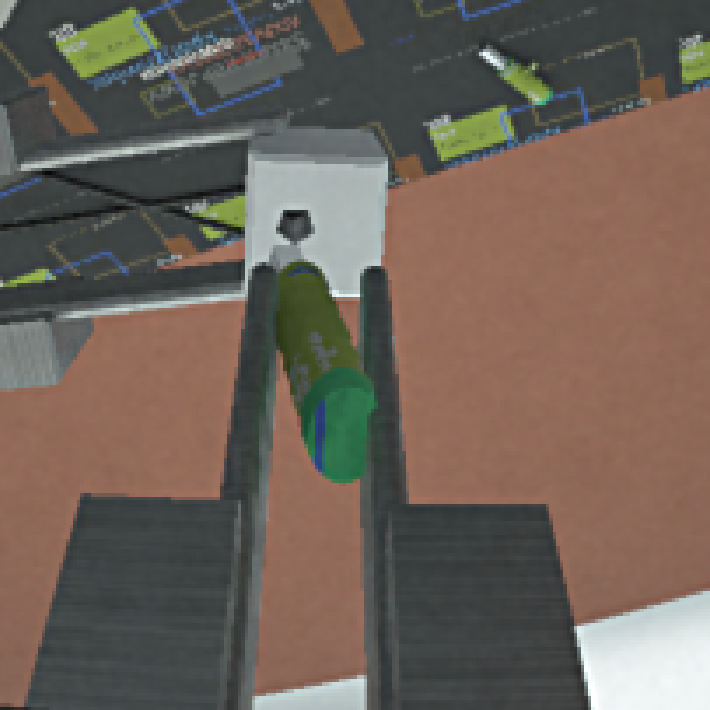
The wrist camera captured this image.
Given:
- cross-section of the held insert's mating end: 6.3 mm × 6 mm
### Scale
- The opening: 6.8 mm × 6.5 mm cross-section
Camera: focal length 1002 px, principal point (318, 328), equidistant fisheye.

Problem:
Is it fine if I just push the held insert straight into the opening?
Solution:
Not yet. Tilt the held insert's back end 6° left and 3° up in the image, pivoting on its tip. Turn it 2° clockwise, as seen from its back end. Shift the held insert 2.0 mm right and 0.7 mm up in the image. Then guide it straight in.
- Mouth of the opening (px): (295, 225)
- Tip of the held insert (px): (285, 260)
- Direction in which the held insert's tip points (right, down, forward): [-0.15, -0.40, 0.91]

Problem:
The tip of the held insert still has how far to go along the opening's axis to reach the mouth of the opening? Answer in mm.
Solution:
Unclear from nearly end-on: probably 10 to 28 mm. A side view would settle it.
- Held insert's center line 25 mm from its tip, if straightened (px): (288, 314)
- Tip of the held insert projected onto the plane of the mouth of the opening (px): (283, 229)
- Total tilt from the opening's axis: 7°
